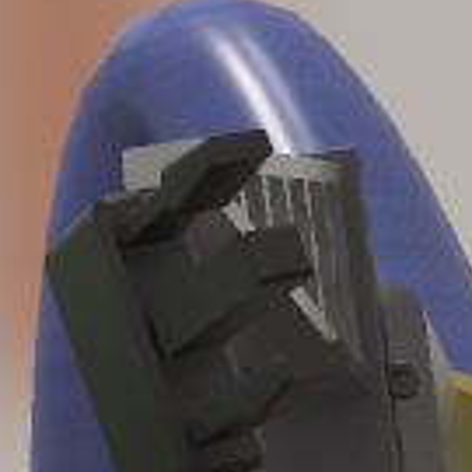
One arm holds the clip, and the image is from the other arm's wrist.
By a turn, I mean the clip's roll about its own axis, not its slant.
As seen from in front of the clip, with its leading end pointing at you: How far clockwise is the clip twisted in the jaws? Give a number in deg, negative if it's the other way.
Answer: -14
